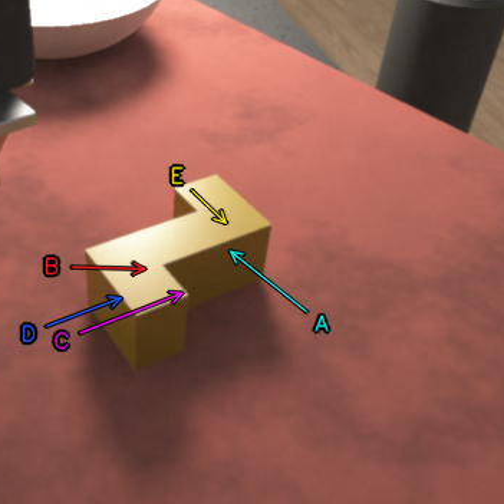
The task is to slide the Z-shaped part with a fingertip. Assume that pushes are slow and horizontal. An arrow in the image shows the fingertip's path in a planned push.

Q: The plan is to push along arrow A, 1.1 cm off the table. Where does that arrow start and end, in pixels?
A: From [306, 311] to [230, 251]

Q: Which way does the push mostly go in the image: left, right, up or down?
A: left

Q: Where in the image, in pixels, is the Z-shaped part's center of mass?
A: [179, 264]

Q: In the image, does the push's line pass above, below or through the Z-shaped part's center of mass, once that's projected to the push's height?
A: Above it

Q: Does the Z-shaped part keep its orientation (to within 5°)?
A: No.
